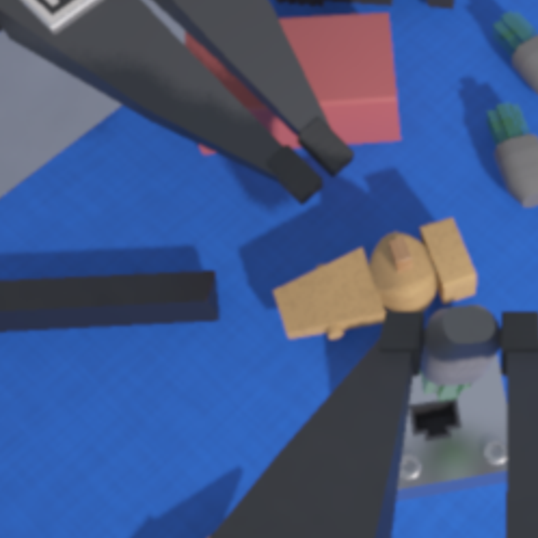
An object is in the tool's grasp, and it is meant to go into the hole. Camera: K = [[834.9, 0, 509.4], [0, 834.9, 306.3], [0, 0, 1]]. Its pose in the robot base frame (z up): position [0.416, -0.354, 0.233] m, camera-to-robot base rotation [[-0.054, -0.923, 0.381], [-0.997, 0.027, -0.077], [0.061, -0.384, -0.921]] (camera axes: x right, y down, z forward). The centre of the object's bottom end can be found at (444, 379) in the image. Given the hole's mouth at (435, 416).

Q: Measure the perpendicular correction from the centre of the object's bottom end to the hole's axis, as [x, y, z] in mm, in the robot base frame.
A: [-0.5, 3.0, 0.0]

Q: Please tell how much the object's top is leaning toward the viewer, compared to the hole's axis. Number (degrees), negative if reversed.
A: -0.5

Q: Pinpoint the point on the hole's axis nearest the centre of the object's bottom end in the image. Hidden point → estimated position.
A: (432, 381)

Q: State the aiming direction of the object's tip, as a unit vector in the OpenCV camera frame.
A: [-0.21, 0.40, 0.89]

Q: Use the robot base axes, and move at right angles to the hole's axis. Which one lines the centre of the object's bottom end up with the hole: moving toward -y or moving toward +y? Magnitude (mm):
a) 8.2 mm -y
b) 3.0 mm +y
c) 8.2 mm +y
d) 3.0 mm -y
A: b

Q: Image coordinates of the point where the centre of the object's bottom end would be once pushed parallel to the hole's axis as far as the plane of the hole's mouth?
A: (445, 414)

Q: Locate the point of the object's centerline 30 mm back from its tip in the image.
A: (463, 336)

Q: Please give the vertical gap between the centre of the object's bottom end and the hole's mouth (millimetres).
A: 33.2 mm

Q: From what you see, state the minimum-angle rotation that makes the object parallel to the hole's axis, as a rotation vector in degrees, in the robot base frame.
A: [-9, -1, 0]

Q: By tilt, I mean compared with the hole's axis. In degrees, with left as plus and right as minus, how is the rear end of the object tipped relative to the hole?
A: -8.9°

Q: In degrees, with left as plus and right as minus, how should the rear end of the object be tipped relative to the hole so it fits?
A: +8.9°

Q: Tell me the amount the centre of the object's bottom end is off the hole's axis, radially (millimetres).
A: 3.1 mm
